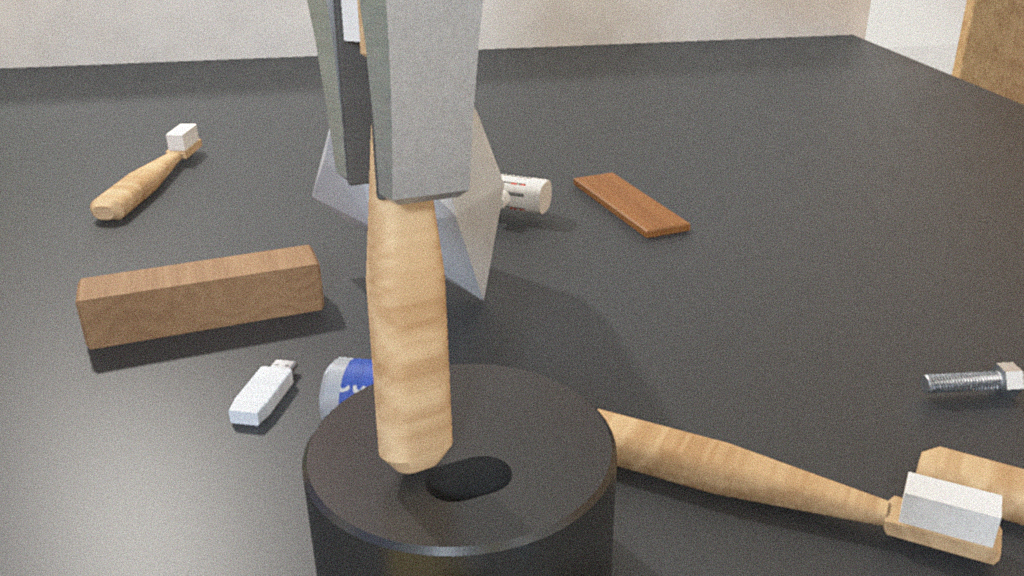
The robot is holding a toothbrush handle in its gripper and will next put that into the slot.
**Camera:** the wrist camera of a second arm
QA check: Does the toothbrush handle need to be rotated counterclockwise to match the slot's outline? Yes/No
No
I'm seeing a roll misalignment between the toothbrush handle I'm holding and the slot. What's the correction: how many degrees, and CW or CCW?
11° CW
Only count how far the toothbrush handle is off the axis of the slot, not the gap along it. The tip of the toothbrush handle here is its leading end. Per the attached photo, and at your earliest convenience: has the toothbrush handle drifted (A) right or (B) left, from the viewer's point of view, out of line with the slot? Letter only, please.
B
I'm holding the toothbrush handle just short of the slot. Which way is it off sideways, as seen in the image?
Left.
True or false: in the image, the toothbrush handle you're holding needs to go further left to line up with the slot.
False
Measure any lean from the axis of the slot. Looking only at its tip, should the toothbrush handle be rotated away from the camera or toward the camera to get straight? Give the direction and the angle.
Away from the camera, 8°
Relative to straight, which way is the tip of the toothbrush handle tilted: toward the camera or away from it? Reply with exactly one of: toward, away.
toward
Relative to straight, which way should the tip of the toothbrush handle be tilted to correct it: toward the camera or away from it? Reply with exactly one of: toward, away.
away
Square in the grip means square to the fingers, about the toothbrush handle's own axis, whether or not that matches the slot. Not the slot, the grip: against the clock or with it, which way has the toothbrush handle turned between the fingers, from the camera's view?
against
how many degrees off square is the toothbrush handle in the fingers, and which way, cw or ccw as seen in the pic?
6° ccw
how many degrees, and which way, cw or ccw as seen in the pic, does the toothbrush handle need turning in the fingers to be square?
6° cw
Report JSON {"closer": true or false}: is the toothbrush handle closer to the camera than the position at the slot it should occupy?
{"closer": false}
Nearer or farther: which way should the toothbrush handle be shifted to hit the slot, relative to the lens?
Nearer
